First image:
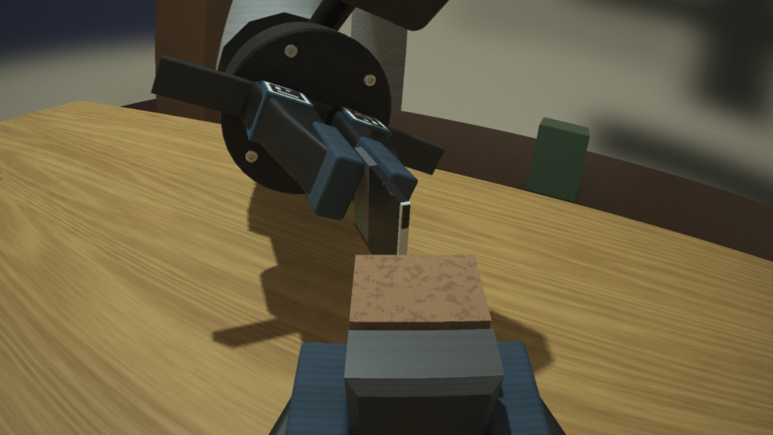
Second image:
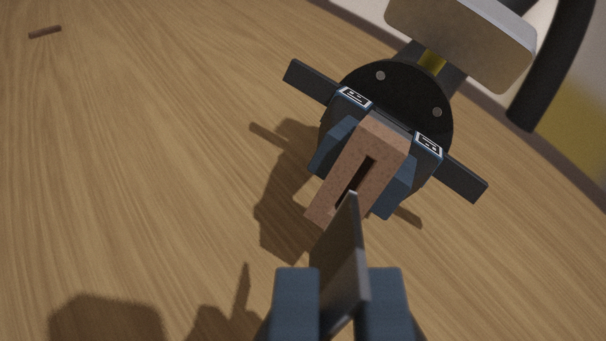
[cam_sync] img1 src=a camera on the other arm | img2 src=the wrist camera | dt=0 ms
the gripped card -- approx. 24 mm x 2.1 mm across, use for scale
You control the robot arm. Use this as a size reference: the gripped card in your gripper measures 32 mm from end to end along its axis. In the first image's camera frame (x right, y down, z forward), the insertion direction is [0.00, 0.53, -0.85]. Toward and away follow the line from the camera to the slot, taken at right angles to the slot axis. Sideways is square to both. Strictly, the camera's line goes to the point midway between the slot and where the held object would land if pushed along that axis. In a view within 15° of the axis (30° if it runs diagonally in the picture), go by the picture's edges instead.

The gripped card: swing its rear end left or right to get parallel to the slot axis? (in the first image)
right
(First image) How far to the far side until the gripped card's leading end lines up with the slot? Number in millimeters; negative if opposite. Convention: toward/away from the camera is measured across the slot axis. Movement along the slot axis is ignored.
1.7
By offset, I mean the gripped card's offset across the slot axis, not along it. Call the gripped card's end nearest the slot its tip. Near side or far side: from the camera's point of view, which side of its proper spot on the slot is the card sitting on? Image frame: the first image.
Near side
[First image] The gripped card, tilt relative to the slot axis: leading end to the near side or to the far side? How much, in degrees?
far side, 2 deg
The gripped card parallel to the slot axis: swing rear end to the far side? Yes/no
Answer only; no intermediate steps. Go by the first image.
yes
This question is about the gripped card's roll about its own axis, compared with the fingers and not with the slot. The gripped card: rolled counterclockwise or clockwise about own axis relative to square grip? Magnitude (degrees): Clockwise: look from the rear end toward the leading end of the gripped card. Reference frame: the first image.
clockwise, 24 deg
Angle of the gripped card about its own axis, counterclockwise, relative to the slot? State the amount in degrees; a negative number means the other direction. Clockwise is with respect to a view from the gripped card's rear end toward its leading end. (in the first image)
2
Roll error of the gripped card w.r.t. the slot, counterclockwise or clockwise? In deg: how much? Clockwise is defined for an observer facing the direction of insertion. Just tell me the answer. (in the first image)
counterclockwise, 2 deg
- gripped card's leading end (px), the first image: [403, 252]
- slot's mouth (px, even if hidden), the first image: [410, 344]
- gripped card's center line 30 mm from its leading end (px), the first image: [359, 190]
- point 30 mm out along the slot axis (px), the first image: [405, 246]
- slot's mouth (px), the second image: [351, 188]
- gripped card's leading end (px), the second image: [331, 225]
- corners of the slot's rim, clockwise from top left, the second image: [366, 156], [374, 161], [336, 217], [329, 212]
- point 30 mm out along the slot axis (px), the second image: [320, 237]
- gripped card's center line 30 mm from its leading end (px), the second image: [334, 323]
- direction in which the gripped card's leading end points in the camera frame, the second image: [0.04, -0.54, 0.84]
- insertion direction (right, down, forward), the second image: [0.37, -0.37, 0.85]
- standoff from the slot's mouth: 25.4 mm
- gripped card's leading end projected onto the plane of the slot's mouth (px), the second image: [355, 185]
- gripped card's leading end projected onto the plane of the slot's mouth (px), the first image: [407, 338]
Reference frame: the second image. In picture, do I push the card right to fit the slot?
No
